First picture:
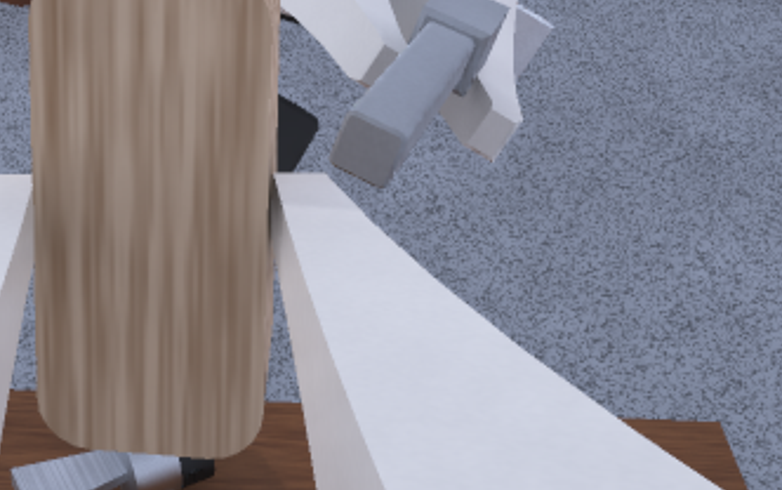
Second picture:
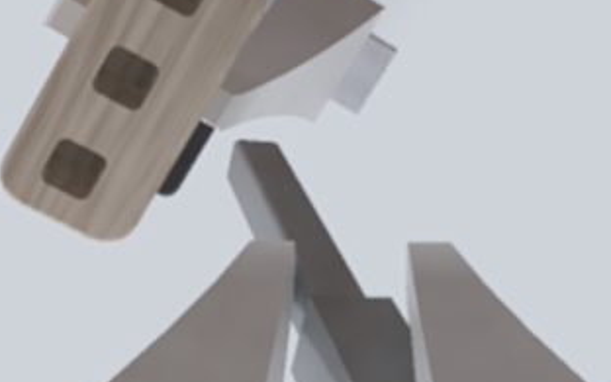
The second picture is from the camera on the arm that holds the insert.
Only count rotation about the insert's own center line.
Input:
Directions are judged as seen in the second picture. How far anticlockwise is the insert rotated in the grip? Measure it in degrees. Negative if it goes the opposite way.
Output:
-14
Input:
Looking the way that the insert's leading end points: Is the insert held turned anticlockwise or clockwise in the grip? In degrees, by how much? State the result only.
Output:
clockwise, 14 degrees
